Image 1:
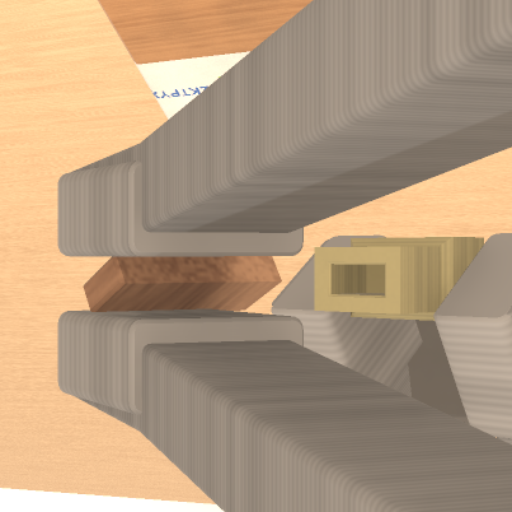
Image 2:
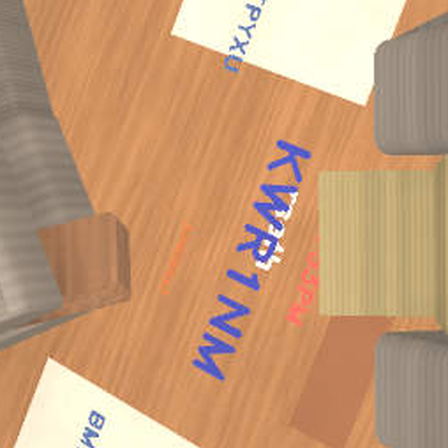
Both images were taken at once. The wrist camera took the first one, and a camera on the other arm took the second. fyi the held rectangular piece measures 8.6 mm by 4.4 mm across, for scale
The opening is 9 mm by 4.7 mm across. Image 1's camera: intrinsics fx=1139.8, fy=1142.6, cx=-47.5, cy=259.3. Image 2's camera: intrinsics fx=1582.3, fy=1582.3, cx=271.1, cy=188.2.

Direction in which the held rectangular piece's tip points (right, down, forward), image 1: [0.90, 0.00, 0.44]
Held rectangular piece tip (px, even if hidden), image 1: (260, 282)
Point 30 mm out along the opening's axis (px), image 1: (234, 283)
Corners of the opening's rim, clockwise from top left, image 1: (329, 263), (383, 264), (383, 295), (329, 294)
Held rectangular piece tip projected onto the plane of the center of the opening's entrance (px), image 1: (347, 279)
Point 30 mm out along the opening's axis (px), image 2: (53, 240)
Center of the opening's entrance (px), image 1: (356, 279)
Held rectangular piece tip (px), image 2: (123, 255)
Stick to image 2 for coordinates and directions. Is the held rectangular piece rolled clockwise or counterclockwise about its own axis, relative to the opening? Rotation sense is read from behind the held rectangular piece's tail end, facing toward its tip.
Counterclockwise
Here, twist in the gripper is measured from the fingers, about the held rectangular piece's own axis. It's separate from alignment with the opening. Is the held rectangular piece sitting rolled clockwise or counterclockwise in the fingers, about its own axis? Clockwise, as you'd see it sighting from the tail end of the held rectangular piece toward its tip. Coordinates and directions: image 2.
Counterclockwise
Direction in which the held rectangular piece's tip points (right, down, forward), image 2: [0.94, -0.24, -0.25]
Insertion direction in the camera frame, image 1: [0.77, 0.00, 0.64]
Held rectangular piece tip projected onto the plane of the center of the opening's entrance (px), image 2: (329, 256)
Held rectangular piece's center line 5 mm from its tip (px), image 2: (80, 265)
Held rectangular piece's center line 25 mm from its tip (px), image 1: (110, 284)
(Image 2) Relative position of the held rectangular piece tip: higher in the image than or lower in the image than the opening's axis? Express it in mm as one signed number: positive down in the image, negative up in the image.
1.5
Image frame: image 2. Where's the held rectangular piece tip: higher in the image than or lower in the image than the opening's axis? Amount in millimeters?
Lower, 1.5 mm
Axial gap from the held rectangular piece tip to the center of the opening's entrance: 22.1 mm
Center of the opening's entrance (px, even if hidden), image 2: (329, 241)
